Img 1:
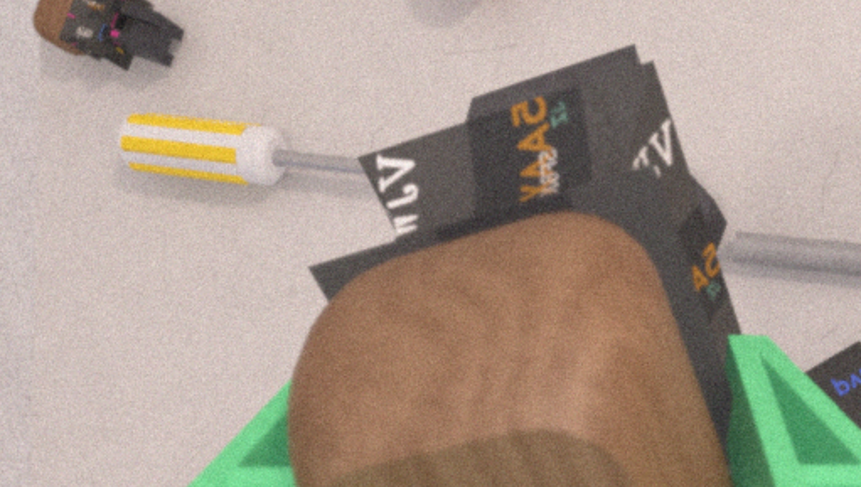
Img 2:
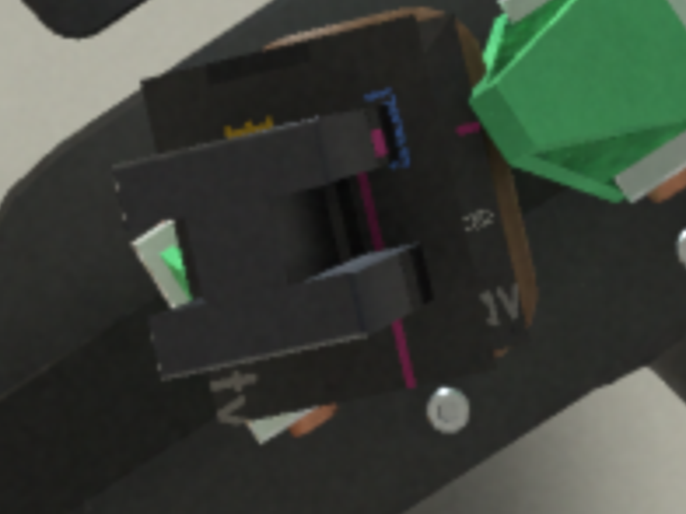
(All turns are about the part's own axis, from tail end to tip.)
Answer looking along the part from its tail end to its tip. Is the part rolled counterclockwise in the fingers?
Yes
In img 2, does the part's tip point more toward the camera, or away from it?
Toward
